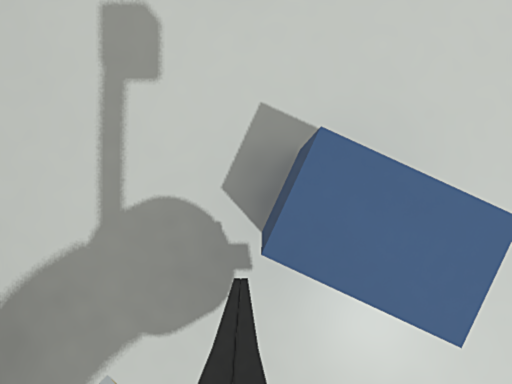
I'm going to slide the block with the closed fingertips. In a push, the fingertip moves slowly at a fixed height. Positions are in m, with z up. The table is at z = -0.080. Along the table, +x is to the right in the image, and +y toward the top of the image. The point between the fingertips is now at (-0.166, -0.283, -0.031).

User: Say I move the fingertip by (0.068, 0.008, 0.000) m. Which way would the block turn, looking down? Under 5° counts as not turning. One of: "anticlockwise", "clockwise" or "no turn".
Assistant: anticlockwise

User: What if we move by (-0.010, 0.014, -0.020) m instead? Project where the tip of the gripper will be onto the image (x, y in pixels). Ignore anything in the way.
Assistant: (225, 252)
